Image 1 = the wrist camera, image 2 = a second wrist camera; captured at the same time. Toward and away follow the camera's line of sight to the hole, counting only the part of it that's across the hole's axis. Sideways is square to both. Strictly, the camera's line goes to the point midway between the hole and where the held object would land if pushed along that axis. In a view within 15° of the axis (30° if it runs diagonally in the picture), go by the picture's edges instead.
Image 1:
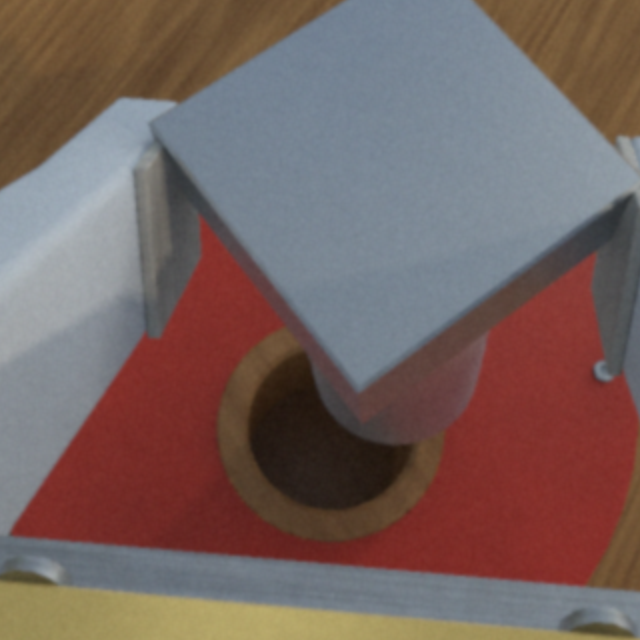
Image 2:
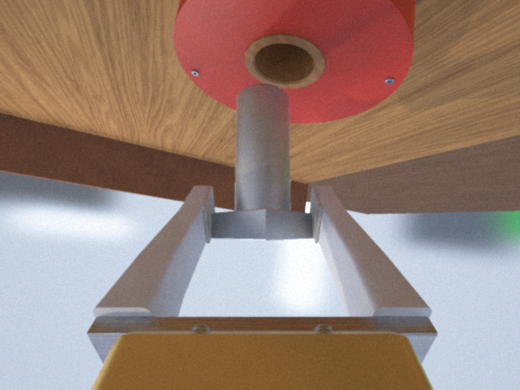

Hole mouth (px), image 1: [332, 424]
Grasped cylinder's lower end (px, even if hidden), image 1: [396, 367]
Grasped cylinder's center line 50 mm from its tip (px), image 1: [395, 267]
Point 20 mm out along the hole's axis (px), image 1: [340, 400]
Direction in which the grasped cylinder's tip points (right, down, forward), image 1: [0.00, 0.36, 0.93]
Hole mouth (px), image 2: [283, 66]
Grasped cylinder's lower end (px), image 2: [262, 96]
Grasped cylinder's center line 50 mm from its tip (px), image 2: [262, 177]
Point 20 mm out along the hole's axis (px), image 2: [279, 97]
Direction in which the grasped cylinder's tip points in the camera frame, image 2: [0.00, -0.99, 0.16]
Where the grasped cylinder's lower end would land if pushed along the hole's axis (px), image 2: [266, 73]
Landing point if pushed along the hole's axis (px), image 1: [386, 388]

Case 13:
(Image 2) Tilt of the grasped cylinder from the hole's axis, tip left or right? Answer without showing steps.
Left

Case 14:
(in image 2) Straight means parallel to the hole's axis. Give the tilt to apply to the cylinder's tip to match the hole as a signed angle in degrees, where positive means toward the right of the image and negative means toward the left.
+7.7°

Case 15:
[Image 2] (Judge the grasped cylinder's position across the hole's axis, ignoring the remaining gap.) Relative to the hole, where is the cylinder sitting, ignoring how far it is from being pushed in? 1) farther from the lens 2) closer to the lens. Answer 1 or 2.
1
